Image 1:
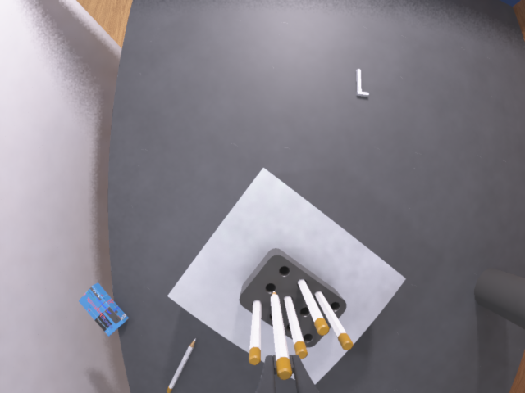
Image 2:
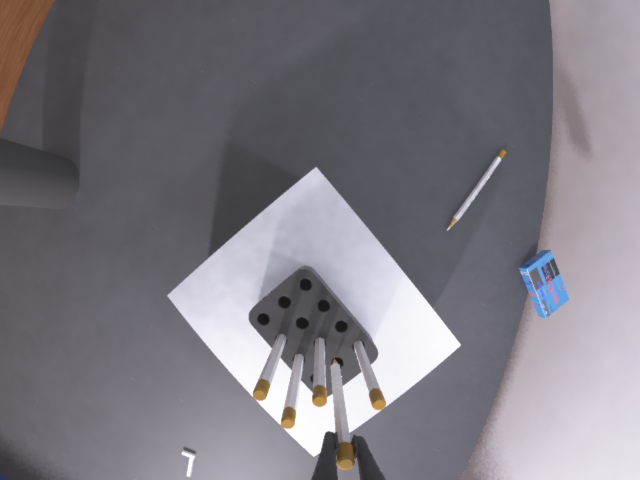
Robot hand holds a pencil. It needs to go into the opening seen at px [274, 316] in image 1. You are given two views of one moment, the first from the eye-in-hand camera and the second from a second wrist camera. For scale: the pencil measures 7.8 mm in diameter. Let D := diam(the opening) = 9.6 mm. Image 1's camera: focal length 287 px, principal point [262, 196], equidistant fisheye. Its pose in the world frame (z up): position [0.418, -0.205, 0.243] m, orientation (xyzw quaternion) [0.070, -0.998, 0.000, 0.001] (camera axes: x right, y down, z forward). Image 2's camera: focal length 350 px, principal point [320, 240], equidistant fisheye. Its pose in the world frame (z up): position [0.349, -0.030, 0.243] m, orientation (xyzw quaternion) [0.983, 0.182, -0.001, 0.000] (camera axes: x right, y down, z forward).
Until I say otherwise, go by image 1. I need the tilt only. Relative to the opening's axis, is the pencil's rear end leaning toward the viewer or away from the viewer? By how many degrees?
0 degrees

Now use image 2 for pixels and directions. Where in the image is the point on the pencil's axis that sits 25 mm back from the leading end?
[335, 371]

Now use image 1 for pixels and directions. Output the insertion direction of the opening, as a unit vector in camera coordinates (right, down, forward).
[0.00, 0.00, 1.00]

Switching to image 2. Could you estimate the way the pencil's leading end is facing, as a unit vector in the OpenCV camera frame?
[0.00, 0.00, 1.00]

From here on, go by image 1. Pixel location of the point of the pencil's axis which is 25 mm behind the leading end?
[275, 300]

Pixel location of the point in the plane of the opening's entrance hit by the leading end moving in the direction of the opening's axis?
[273, 291]

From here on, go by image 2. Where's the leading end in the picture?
[334, 359]

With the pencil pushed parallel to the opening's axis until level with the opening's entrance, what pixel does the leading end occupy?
[334, 359]

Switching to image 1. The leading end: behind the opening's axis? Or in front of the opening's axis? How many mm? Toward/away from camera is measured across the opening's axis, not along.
27.6 mm in front

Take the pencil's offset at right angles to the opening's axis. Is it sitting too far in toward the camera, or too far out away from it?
Too far in toward the camera

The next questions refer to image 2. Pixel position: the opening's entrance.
[341, 326]

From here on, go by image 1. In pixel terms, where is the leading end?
[273, 291]

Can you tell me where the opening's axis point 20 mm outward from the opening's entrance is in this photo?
[275, 325]

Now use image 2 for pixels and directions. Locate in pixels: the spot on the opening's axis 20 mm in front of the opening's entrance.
[342, 333]
